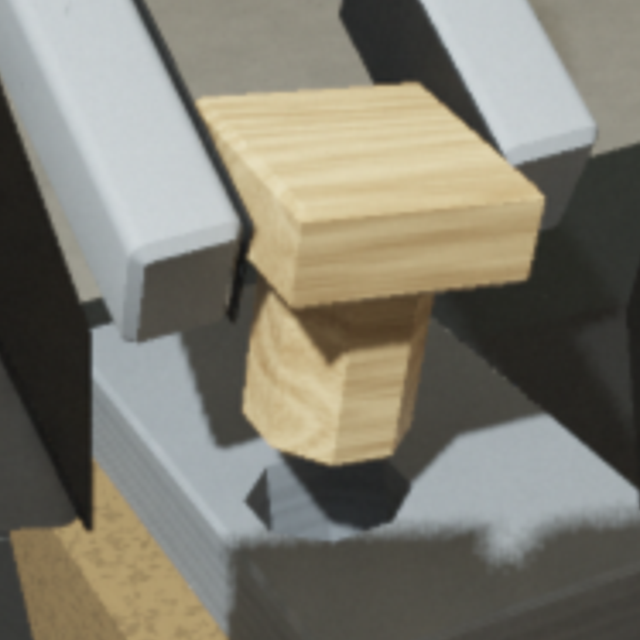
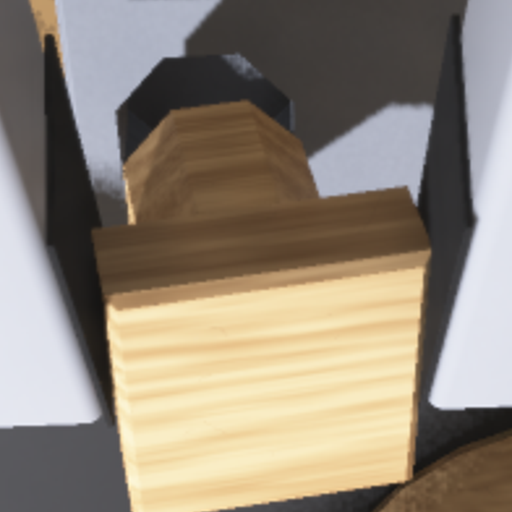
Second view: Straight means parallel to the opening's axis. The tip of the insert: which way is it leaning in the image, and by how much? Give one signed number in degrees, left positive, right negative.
9.5°
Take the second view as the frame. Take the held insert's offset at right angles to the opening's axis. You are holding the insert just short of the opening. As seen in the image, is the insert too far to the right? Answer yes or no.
Yes
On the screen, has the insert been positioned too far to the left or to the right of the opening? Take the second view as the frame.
It has been positioned too far to the right.
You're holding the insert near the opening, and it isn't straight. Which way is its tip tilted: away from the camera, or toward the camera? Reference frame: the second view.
toward
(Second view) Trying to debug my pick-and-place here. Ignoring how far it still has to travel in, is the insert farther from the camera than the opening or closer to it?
Closer
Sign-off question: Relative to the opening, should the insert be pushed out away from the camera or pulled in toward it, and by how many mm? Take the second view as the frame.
Out away from the camera, 0.6 mm
